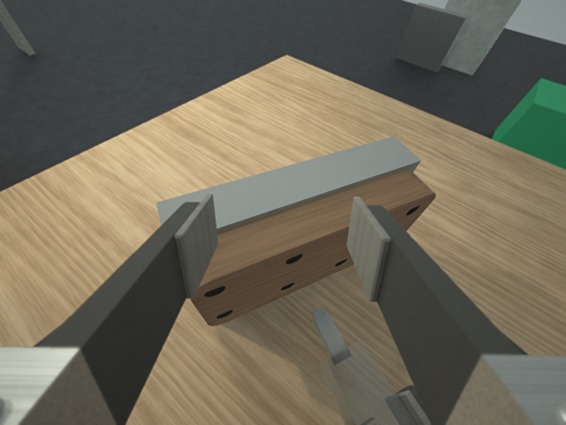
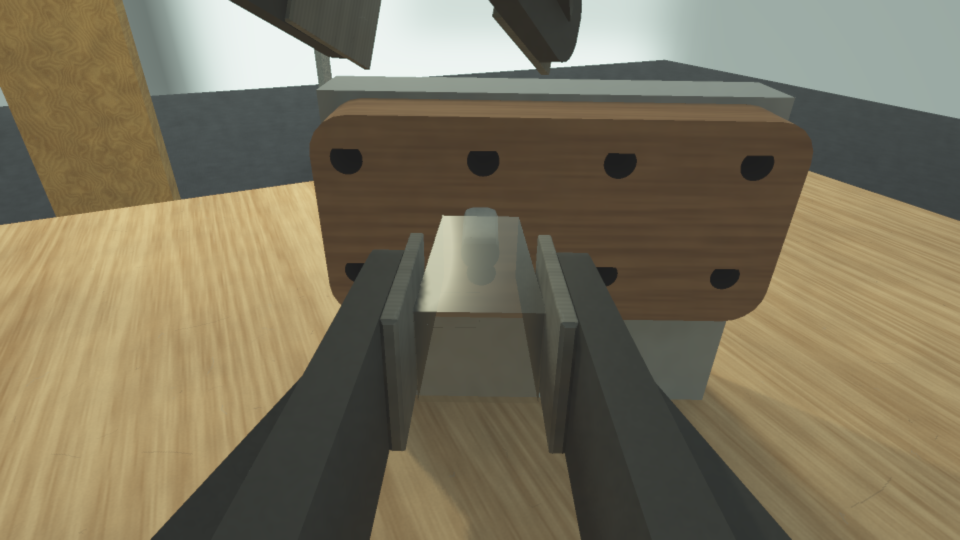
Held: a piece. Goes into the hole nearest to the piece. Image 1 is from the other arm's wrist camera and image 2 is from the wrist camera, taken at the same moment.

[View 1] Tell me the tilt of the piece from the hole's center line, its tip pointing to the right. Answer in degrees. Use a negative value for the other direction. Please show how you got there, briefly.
Tip at [316, 309]
30 mm back along its center line: [356, 384]
If it were straight, that would be at [356, 385]
The difference has a component of 0.1 px to the right
At about 2.66 px/mm, that's 0.1 / 2.66 = 0.0 mm
Its back end leans asin(0.0 / 30) = 0° that way
Answer: 0
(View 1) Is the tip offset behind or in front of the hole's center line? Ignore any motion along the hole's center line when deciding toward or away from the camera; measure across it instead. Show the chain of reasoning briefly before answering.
View 1: tip at [316, 309], hole at [294, 259]
View 2: tip at [480, 212], hole at [483, 161]
Let g be the gap along the axis, d the offset away from view 1's camera, and s the offset to the right in view 1
s ≈ -1.9 mm
In view 1 it looks 23.8 mm out along the axis: 0.94 g + 0.35 d = 23.8
In view 2 it looks 12.1 mm out along the axis: 0.31 g + 0.91 d - 0.28 s = 12.1
Solving: g = 23.6 mm, d = 4.7 mm
Answer: behind
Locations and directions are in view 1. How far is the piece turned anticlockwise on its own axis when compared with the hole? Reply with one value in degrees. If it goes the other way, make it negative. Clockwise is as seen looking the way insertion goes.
0
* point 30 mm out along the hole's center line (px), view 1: [327, 320]
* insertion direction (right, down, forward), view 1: [-0.43, -0.74, 0.51]
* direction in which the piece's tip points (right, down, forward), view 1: [-0.43, -0.74, 0.51]
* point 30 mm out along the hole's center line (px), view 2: [482, 203]
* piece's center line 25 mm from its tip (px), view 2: [480, 263]
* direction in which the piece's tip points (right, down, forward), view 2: [0.01, -0.51, 0.86]
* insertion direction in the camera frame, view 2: [0.01, -0.50, 0.87]
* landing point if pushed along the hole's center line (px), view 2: [481, 177]
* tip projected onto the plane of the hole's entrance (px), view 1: [292, 263]
